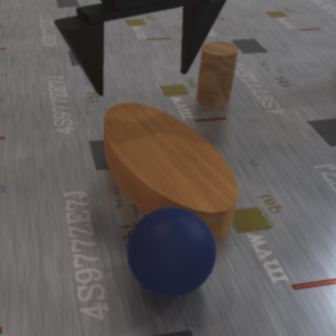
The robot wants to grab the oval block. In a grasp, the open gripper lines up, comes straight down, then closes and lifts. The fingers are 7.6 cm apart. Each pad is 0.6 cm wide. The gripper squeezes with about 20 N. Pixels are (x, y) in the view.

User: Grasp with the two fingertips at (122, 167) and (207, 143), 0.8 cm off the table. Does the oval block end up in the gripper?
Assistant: No
